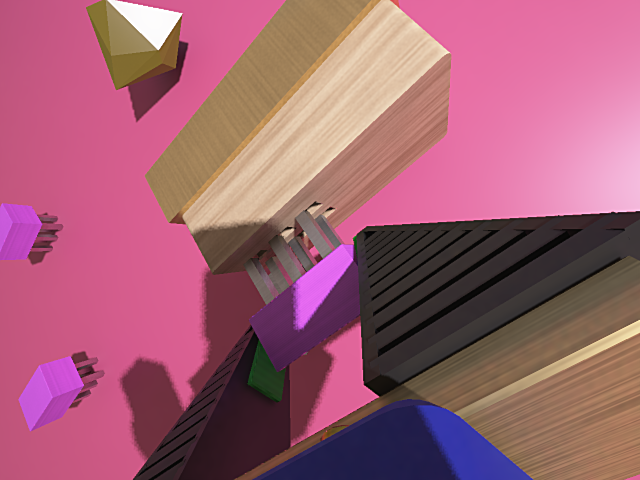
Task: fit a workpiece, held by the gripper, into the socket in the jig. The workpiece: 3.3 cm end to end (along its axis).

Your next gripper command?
Shift the workpiece 3.6 mm right and 1.2 mm away from the camera. Then push it straight in.
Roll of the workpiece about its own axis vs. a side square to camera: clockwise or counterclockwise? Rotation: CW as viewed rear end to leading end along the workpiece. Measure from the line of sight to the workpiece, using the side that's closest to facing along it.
Counterclockwise
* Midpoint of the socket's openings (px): (294, 234)
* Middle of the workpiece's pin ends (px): (285, 239)
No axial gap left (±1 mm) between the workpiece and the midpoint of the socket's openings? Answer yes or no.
Yes
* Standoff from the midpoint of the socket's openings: 0.2 mm
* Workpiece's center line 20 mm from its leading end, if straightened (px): (317, 289)
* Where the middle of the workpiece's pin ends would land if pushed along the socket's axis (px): (284, 238)
